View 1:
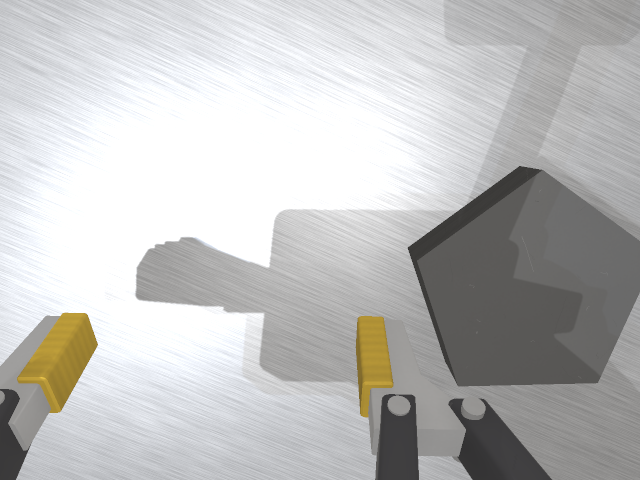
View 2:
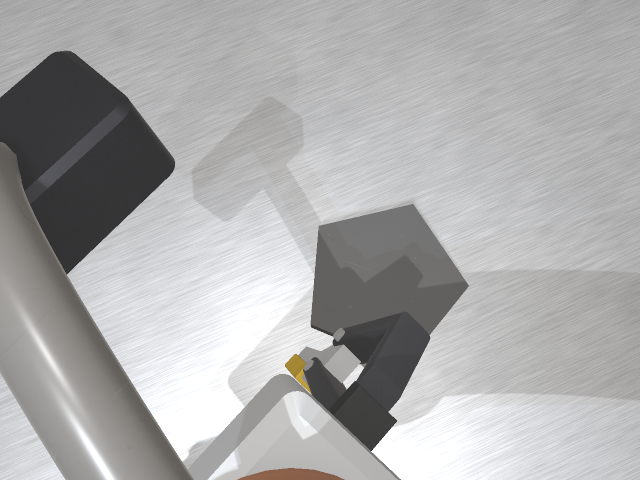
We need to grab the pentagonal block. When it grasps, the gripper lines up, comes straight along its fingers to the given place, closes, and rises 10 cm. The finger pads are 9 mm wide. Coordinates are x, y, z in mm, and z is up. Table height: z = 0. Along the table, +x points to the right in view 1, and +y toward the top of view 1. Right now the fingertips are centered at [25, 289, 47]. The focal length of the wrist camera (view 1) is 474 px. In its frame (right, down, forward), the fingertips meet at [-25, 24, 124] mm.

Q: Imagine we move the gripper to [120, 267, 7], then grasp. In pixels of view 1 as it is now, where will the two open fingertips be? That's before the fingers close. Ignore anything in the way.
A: [421, 344] and [618, 346]

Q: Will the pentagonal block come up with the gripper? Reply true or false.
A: true
